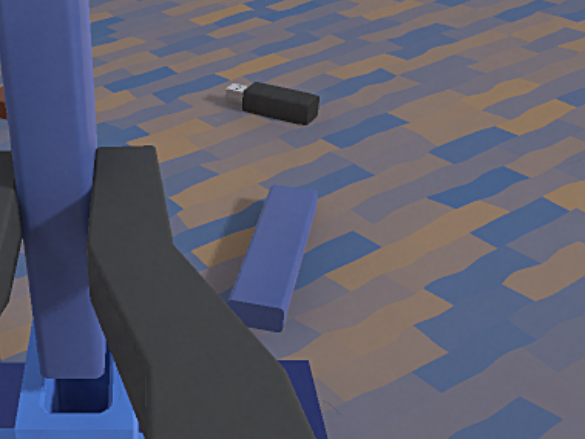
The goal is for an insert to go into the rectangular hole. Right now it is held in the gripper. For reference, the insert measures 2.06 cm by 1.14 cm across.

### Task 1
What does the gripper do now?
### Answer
It's lined up and straight, so guide it straight in.
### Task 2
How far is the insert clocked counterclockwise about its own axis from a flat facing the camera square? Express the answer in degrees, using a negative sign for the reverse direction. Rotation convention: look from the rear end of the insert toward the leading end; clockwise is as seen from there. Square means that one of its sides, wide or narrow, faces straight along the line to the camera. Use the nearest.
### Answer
-7
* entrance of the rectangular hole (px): (78, 370)
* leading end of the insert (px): (75, 339)
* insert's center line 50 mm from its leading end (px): (51, 87)
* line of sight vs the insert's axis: 49 degrees
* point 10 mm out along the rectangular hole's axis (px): (74, 329)
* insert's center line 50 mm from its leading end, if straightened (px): (51, 87)
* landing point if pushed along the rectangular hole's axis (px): (77, 370)
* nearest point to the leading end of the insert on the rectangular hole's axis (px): (75, 339)
